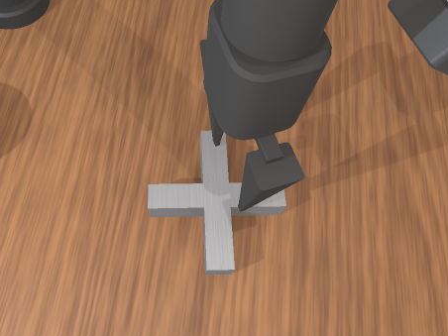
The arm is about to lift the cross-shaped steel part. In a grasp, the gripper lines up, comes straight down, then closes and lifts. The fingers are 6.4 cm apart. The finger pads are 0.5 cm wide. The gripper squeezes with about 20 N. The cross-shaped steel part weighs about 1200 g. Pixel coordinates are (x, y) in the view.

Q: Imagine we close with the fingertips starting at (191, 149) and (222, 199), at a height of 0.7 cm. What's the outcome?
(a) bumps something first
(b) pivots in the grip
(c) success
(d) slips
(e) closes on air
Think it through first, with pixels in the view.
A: Way in: a finger hits the cross-shaped steel part at (226, 192).
Answer: a
